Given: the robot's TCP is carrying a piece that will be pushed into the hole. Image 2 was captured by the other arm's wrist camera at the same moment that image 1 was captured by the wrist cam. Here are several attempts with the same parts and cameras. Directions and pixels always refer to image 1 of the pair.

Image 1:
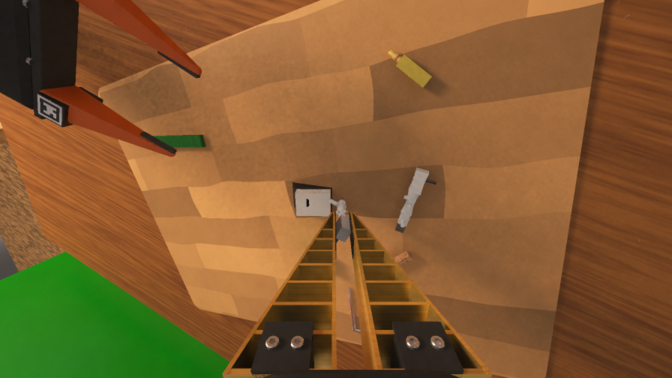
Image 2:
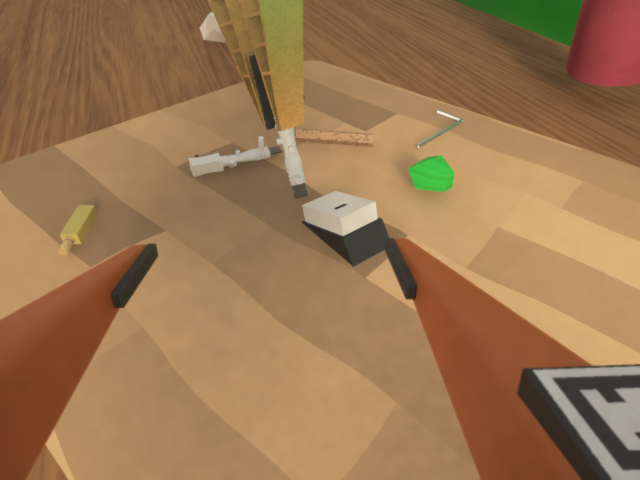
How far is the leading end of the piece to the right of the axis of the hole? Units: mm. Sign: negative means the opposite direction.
32.1
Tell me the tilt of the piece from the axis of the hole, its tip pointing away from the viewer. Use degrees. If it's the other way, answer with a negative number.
1
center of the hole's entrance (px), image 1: (307, 202)
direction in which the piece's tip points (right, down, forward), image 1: [0.00, -0.35, 0.94]

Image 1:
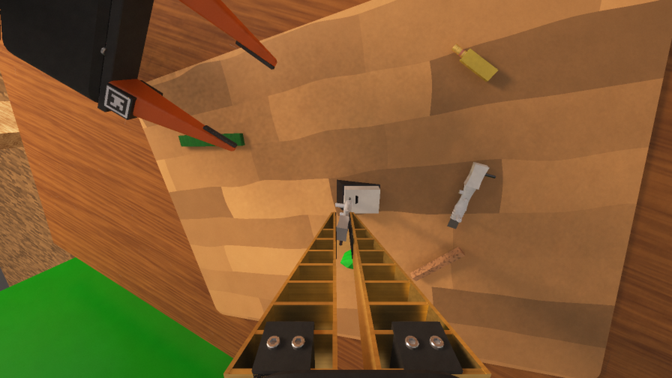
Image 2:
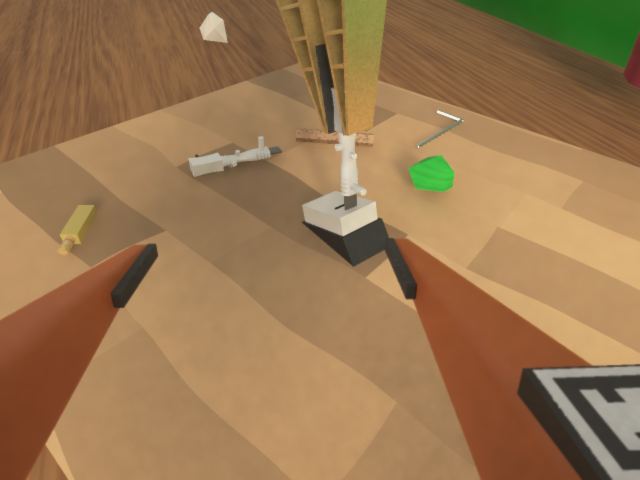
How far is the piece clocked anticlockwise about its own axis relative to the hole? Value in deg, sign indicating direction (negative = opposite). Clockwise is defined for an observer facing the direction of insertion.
-5
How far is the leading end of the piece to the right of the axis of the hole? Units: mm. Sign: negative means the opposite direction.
-6.9
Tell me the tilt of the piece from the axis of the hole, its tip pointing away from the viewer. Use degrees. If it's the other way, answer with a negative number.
2
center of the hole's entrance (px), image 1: (356, 199)
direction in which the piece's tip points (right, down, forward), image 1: [0.16, -0.34, 0.93]
